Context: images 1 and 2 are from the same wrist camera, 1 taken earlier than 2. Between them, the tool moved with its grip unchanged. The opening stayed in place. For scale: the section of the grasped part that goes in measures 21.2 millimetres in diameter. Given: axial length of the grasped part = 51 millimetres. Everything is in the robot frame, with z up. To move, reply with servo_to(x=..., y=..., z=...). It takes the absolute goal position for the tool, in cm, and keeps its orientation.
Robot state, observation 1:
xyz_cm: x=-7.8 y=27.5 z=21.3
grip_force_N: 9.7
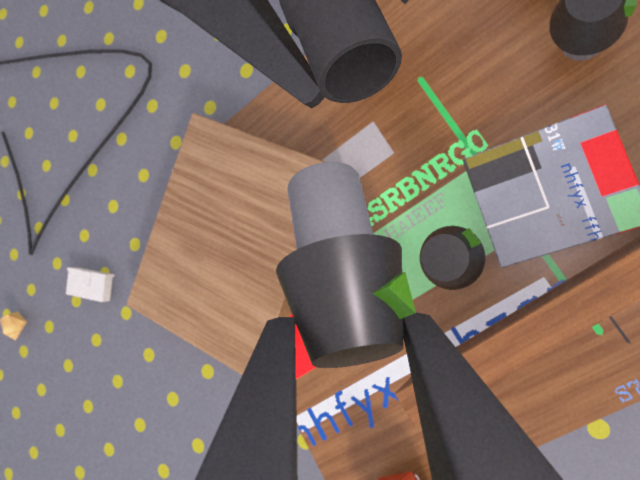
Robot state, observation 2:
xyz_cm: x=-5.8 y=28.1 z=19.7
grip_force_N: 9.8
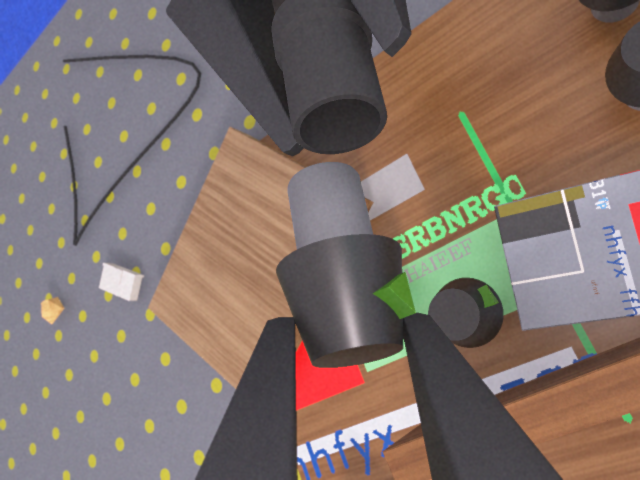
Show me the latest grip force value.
9.8 N
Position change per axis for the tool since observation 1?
x=2.0 y=0.6 z=-1.6
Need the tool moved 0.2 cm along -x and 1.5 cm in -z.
servo_to(x=-6.0, y=28.1, z=18.2)
